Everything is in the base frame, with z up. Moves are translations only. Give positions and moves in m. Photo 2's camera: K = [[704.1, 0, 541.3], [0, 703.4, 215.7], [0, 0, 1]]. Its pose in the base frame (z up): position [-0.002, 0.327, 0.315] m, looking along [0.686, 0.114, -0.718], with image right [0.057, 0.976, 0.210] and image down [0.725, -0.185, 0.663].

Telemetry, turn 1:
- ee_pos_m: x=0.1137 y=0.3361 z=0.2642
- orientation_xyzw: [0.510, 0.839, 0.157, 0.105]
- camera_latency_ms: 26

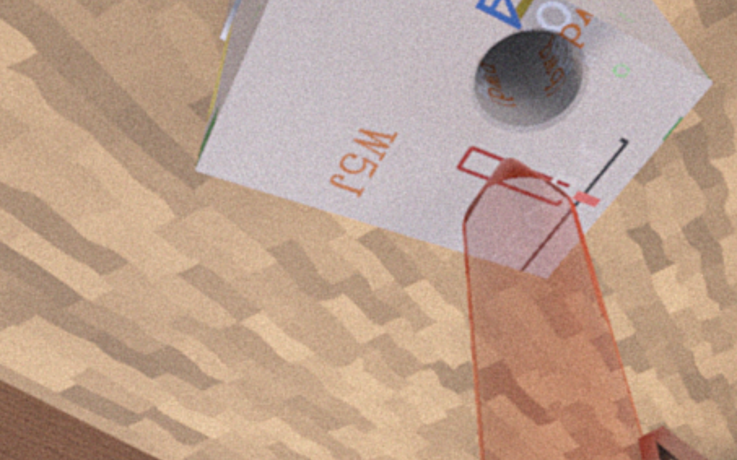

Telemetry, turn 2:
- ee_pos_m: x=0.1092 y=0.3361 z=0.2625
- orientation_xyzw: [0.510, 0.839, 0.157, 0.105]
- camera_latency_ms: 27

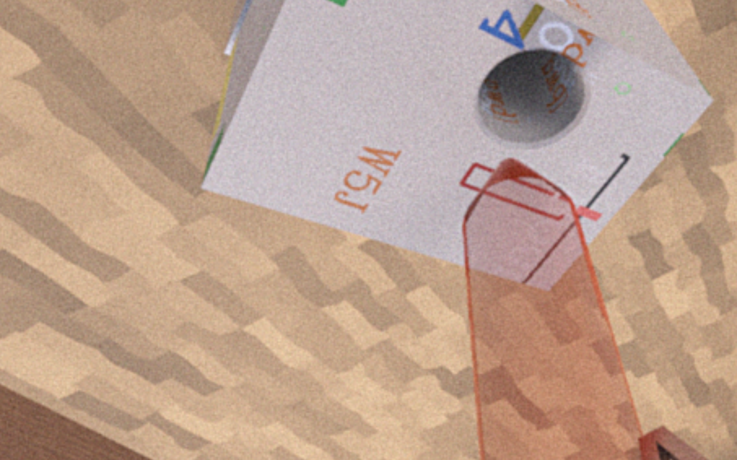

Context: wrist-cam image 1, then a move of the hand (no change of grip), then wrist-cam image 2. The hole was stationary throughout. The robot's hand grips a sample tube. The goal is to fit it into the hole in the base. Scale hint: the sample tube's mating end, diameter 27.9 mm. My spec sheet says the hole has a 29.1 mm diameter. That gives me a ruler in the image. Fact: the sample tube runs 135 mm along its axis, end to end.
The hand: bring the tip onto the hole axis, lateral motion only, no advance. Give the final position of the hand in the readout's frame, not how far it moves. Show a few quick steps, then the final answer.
Now at x=0.1092 y=0.3361 z=0.2625
Move by x=-0.0143 y=0.0089 z=0.0000
x: 0.1092 - 0.0143 = 0.0949
y: 0.3361 + 0.0089 = 0.3450
z: 0.2625 + 0.0000 = 0.2625
Answer: x=0.0949 y=0.3450 z=0.2625
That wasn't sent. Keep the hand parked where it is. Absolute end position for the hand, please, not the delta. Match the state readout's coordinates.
x=0.1092 y=0.3361 z=0.2625
